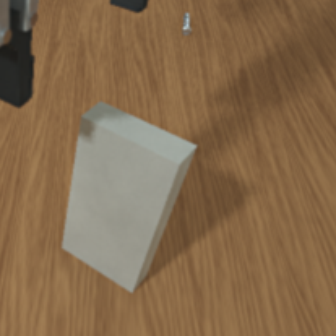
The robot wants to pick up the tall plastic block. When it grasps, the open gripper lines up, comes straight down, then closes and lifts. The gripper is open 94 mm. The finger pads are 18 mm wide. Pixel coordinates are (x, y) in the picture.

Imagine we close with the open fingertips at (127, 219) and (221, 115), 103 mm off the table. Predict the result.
It's held firmly, and lifts cleanly.
